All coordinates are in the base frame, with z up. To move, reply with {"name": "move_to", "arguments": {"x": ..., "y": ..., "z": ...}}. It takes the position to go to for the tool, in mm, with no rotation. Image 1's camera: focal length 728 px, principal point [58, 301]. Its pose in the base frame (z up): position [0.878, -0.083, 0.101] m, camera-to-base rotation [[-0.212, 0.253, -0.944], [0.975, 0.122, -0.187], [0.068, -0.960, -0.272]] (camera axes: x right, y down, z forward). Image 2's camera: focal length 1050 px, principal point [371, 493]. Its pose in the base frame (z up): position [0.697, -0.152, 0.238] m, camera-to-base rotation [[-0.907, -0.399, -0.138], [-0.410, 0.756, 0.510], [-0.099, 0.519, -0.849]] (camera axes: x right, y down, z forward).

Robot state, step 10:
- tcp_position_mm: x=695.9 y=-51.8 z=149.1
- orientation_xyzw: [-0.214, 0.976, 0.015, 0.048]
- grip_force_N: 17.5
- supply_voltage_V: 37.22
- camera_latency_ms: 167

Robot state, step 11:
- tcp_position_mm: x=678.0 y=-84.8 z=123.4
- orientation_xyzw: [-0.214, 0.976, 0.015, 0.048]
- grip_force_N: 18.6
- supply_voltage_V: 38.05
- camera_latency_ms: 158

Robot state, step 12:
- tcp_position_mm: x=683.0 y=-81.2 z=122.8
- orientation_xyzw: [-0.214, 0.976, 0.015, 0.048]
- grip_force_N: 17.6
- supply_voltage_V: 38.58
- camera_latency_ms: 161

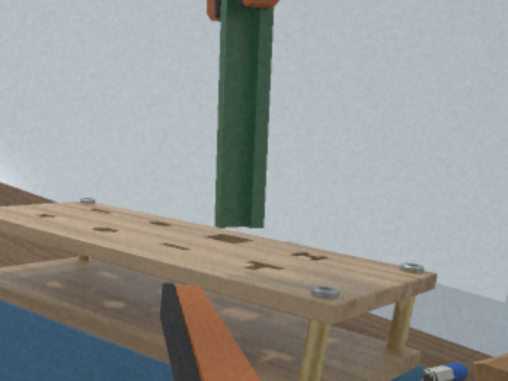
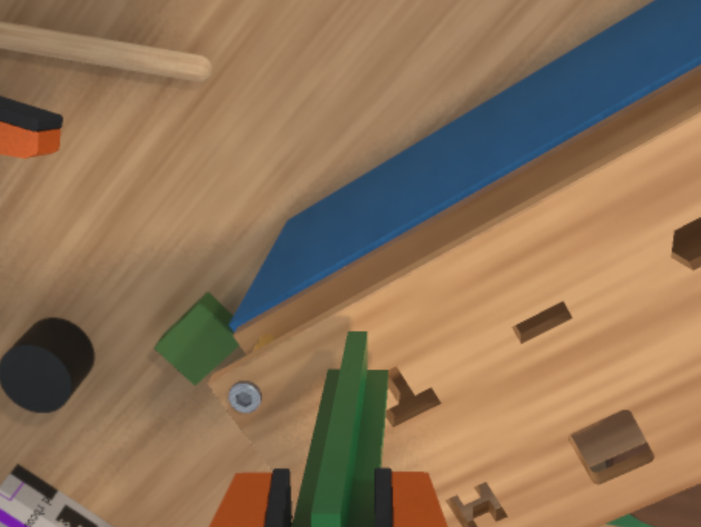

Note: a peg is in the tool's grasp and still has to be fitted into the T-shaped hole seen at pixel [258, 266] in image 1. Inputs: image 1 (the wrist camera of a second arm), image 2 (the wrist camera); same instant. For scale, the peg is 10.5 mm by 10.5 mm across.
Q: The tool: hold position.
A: {"name": "move_to", "arguments": {"x": 683.0, "y": -81.2, "z": 122.8}}
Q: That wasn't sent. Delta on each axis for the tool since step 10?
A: x=-12.9 y=-29.4 z=-26.3
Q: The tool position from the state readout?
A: x=683.0 y=-81.2 z=122.8
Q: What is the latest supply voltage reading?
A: 38.58 V
